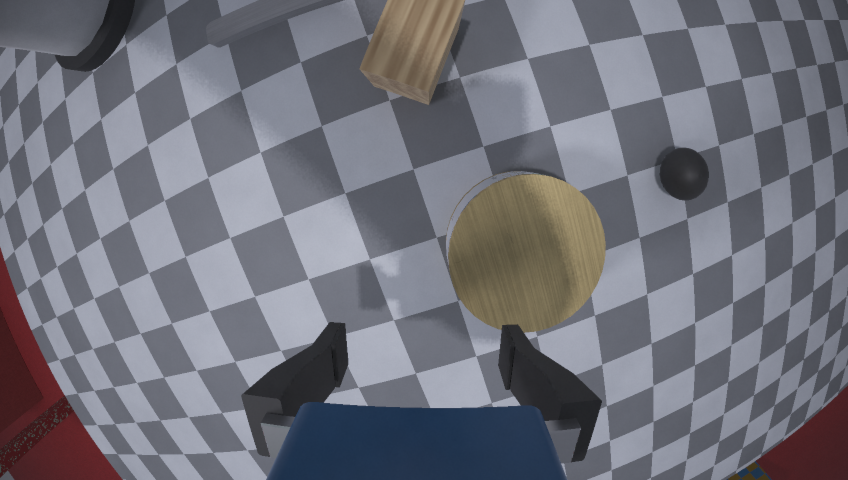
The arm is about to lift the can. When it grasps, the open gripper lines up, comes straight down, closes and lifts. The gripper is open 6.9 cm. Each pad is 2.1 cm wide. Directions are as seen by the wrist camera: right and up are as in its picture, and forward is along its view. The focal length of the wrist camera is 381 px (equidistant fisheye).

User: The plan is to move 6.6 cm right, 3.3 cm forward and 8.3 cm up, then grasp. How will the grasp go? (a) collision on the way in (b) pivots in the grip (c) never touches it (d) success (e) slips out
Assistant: a
